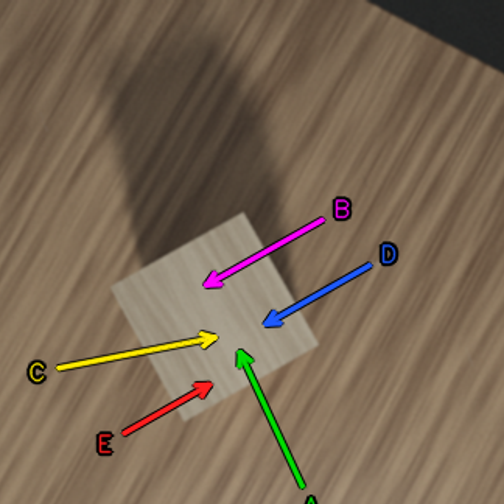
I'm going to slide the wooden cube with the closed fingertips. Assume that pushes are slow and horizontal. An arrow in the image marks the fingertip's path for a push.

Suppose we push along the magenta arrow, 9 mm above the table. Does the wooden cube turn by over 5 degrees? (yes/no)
yes
